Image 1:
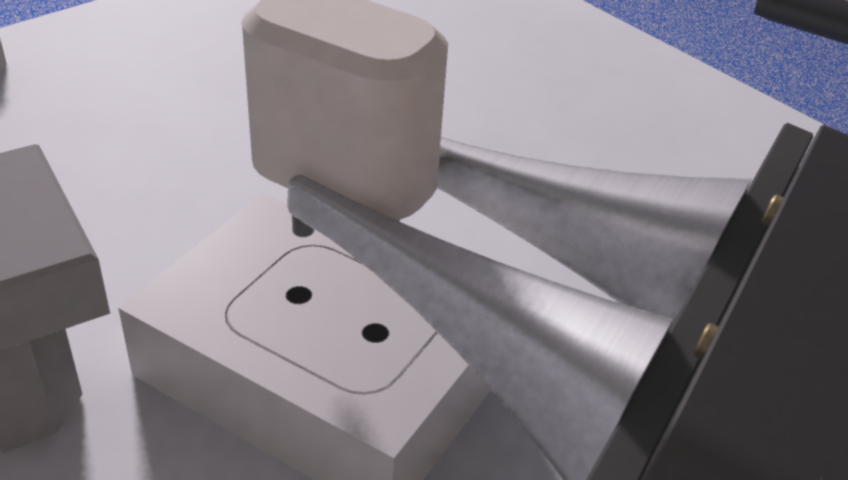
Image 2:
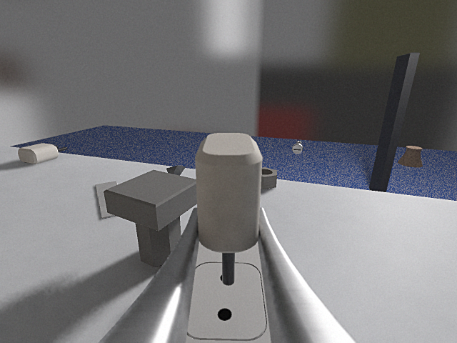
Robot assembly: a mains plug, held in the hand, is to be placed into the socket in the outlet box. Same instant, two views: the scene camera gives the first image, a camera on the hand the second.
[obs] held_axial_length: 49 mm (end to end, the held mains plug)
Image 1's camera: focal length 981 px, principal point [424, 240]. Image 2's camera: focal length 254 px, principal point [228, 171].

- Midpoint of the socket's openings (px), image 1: [336, 313]
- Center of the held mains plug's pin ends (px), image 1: [343, 249]
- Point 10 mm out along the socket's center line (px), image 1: [336, 277]
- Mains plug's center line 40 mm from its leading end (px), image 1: [344, 68]
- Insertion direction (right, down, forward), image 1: [-0.05, 0.76, 0.65]
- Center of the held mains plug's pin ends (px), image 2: [228, 263]
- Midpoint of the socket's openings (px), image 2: [225, 294]
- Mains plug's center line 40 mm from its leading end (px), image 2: [228, 168]
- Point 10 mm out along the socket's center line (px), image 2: [225, 275]
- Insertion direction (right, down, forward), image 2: [0.00, 0.94, 0.35]
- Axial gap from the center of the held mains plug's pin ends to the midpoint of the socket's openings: 16.8 mm
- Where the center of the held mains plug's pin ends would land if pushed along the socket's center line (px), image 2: [228, 296]
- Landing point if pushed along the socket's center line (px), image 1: [343, 312]
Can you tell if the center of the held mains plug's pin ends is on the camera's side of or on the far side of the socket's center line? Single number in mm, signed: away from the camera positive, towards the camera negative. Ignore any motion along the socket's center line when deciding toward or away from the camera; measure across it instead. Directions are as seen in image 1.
0.4
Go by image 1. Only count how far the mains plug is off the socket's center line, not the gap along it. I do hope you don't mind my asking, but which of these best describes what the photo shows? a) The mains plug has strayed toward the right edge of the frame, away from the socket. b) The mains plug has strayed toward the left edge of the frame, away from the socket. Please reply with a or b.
a
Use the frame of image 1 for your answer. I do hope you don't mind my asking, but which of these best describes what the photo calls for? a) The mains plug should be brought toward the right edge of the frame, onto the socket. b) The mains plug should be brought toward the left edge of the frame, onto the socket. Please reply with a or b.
b
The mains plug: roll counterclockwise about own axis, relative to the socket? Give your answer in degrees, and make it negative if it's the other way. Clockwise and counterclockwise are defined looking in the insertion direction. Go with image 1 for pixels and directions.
1
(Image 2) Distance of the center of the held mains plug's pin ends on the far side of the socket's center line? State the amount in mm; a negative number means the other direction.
-1.0
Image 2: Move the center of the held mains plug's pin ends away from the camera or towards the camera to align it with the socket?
Away
